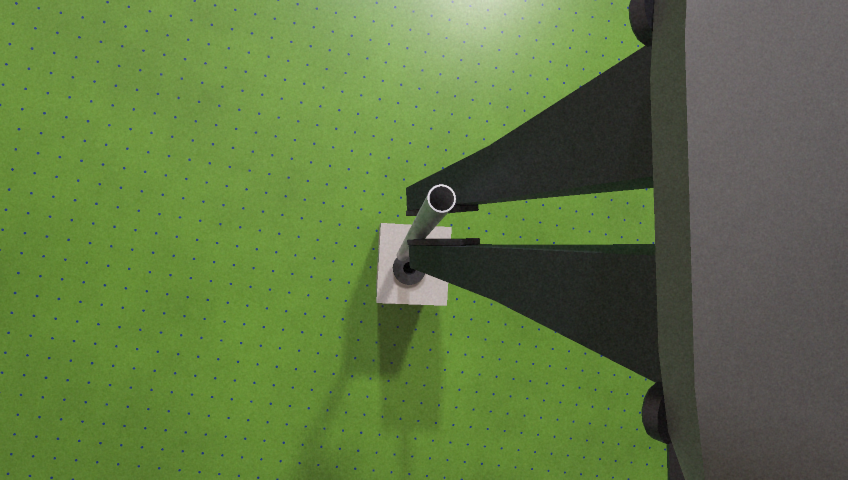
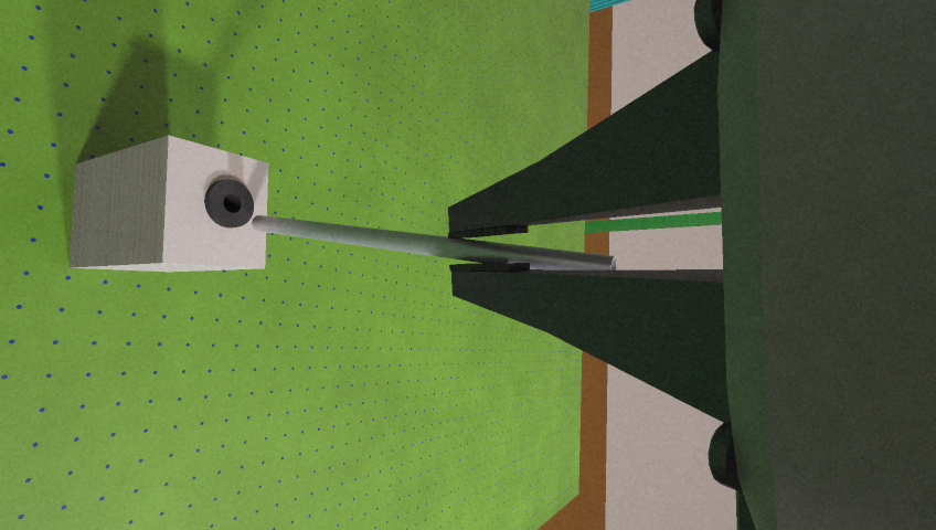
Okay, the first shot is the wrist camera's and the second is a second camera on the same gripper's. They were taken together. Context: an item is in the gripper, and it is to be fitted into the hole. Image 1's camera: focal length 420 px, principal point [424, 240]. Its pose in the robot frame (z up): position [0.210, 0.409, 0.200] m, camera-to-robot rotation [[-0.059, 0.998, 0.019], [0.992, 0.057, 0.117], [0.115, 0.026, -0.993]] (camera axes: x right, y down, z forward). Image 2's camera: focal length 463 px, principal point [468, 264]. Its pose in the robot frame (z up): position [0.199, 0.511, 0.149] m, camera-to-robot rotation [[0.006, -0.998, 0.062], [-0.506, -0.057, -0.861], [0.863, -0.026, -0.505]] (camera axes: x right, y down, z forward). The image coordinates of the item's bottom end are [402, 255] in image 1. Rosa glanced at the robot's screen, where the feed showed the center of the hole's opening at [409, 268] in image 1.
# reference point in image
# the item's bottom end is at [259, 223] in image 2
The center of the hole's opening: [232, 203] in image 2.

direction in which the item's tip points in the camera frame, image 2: [-0.86, -0.13, 0.50]
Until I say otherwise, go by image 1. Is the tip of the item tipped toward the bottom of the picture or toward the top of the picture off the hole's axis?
down
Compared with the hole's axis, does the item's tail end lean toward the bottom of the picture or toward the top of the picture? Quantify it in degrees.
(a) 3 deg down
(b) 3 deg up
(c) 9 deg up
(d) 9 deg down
c
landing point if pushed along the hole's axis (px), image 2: [243, 224]
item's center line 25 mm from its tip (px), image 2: [315, 230]
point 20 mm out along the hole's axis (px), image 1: [413, 273]
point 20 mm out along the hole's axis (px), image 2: [274, 197]
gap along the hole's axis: 8 mm
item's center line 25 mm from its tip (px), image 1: [406, 249]
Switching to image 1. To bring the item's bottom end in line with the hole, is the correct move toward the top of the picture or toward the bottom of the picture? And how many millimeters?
6 mm down
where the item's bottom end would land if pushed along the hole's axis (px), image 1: [401, 254]
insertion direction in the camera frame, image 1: [-0.12, -0.03, 0.99]
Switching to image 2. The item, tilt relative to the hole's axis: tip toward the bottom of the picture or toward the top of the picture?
up
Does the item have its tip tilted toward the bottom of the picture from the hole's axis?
no
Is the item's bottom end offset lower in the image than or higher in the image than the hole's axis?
lower
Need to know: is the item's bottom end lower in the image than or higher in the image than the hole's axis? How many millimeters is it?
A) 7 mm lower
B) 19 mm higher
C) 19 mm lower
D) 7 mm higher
A
